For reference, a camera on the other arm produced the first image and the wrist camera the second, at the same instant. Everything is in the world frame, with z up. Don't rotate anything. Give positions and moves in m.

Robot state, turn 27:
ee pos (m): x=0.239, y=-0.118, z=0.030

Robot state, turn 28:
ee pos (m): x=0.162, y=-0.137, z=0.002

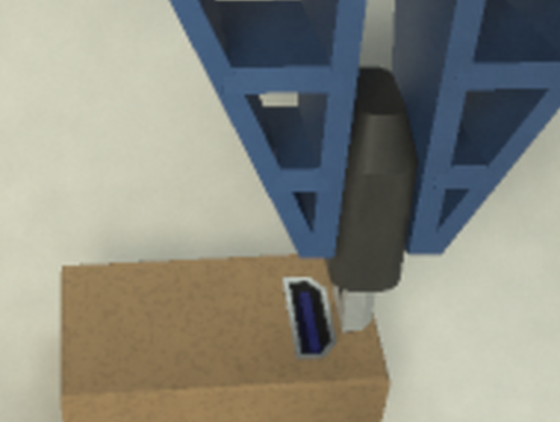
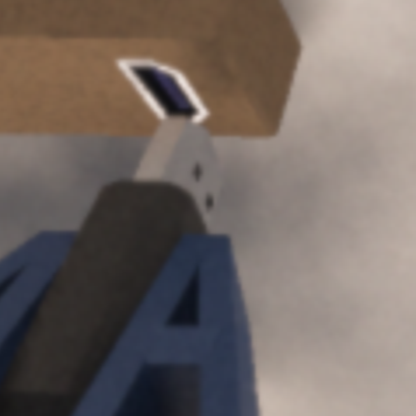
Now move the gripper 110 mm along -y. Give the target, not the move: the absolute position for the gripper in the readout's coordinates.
x=0.162, y=-0.247, z=0.002

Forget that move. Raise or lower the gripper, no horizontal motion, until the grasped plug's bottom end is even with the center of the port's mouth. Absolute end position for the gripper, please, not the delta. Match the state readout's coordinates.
x=0.162, y=-0.137, z=-0.004

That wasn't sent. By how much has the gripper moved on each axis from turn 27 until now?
x=-0.077, y=-0.019, z=-0.028
